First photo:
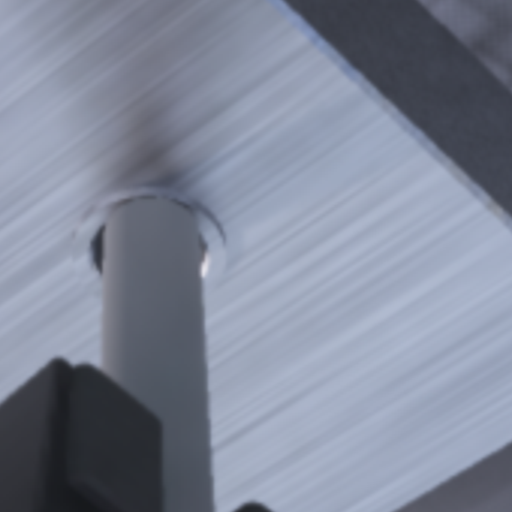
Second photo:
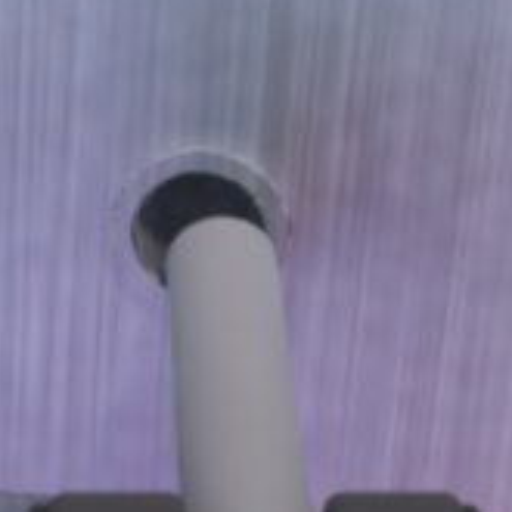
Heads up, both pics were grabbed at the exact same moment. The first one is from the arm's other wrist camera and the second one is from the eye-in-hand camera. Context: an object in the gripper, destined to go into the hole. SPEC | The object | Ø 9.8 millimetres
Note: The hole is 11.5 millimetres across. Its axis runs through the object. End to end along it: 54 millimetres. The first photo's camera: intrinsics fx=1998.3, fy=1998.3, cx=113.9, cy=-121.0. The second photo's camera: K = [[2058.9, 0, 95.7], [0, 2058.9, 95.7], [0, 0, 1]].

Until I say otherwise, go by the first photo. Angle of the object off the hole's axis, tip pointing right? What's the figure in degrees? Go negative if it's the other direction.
-1
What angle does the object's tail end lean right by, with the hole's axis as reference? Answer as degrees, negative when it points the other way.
1
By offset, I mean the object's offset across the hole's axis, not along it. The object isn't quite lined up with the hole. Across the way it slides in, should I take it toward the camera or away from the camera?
away
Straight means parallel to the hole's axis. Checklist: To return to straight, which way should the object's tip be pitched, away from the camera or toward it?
The tip should be pitched 8° toward the camera.
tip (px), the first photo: [152, 238]
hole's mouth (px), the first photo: [148, 256]
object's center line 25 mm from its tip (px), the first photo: [153, 391]
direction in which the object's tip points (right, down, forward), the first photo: [0.01, -0.38, 0.93]
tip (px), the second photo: [221, 264]
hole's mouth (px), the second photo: [199, 234]
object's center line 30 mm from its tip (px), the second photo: [242, 477]
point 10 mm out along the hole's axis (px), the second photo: [195, 284]
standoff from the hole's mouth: 0.8 mm
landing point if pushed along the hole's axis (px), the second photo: [221, 260]
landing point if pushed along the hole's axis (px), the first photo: [152, 232]
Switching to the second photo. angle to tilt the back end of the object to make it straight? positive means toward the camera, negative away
+6°
